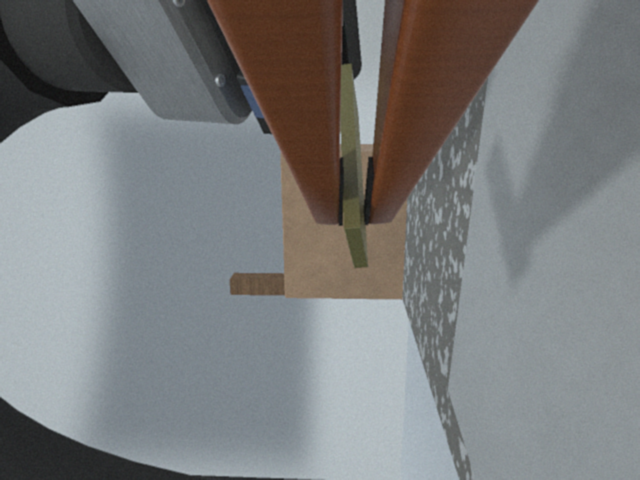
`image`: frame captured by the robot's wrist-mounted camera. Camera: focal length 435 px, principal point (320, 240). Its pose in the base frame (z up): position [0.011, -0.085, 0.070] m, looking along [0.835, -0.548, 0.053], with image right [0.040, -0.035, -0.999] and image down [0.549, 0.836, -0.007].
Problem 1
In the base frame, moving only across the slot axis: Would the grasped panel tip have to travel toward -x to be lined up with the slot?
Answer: no

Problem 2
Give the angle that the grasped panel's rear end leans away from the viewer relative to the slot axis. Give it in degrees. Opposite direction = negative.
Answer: 1

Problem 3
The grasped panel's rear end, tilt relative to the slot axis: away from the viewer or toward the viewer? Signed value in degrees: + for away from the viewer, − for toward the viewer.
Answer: 1

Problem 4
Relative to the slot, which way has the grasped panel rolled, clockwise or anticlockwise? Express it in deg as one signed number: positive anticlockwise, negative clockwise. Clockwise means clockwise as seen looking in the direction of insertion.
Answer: 2

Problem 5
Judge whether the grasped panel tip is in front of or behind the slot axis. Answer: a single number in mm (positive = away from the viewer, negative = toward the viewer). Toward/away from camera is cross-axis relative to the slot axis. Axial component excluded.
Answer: -2.4

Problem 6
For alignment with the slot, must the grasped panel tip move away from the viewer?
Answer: yes

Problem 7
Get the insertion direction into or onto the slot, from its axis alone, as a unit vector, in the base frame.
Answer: [0.00, -0.99, 0.12]

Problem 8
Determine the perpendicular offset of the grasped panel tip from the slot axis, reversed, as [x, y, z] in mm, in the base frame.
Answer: [2.4, 0.0, -0.1]

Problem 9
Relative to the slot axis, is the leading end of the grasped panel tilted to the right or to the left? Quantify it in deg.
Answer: right, 5°

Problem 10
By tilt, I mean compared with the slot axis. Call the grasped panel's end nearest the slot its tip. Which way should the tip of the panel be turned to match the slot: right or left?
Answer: Left

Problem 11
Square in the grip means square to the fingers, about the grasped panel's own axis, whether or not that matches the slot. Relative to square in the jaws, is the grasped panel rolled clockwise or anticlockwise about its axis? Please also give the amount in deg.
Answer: anticlockwise, 9°

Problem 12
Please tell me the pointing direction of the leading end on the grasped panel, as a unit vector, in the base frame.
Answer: [-0.03, -1.00, 0.03]
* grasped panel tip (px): (349, 90)
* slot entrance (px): (340, 50)
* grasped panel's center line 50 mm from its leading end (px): (355, 220)
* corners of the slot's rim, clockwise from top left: (329, 24), (344, 21), (350, 74), (337, 77)
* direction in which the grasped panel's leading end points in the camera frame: [0.00, -0.85, 0.53]
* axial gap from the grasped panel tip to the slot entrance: 25.2 mm
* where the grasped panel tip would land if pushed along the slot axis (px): (340, 44)
